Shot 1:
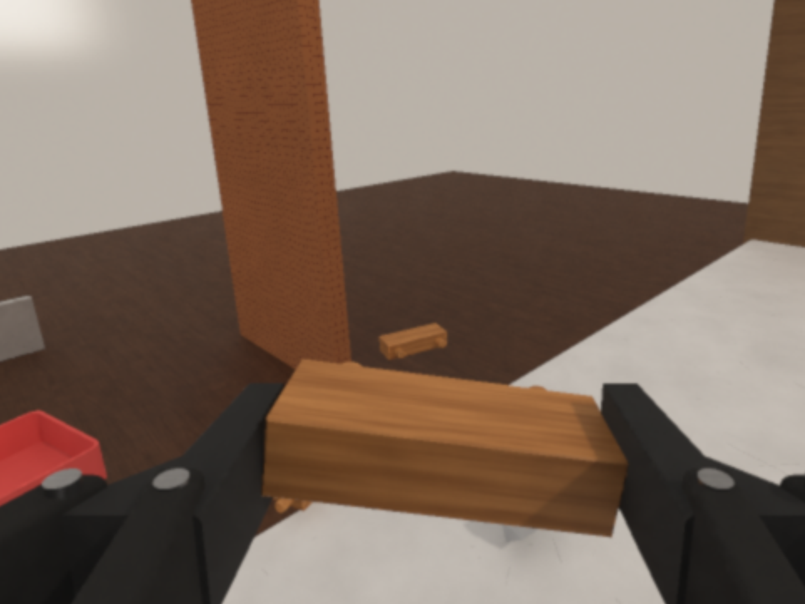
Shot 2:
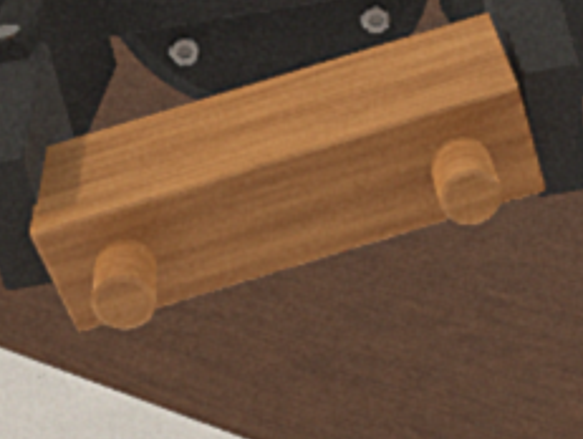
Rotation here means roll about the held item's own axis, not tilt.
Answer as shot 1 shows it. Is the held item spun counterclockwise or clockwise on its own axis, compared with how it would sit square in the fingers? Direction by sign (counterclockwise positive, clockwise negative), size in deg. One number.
-7.8

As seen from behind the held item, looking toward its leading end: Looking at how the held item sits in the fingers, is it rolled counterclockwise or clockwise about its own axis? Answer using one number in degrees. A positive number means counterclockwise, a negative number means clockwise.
-7.8
